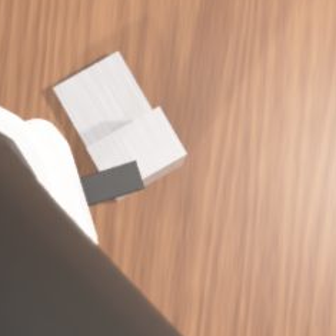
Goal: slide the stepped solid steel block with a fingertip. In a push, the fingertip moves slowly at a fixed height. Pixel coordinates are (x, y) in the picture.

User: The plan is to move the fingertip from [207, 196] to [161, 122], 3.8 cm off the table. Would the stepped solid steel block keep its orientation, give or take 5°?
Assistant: No.
